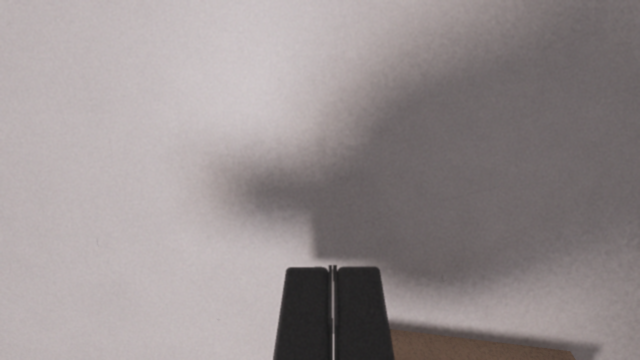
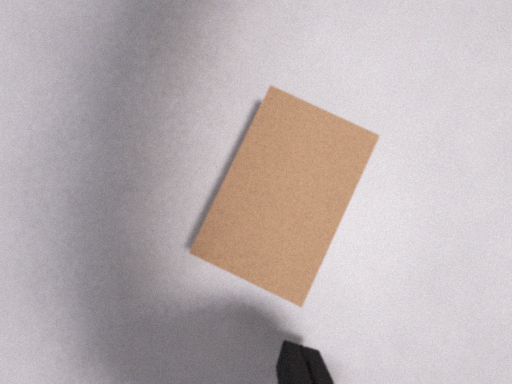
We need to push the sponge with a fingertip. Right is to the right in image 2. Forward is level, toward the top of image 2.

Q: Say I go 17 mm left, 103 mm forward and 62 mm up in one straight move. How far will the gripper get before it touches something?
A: All the way
